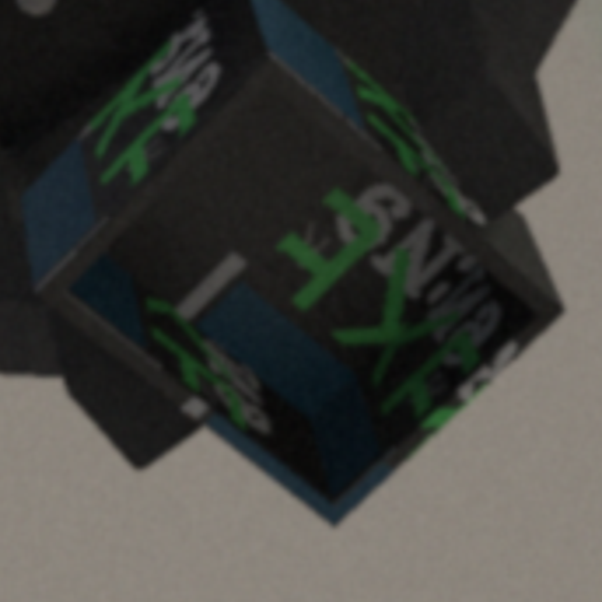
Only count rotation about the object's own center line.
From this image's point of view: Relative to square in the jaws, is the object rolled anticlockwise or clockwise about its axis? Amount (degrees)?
9.7° anticlockwise
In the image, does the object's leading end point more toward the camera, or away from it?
toward
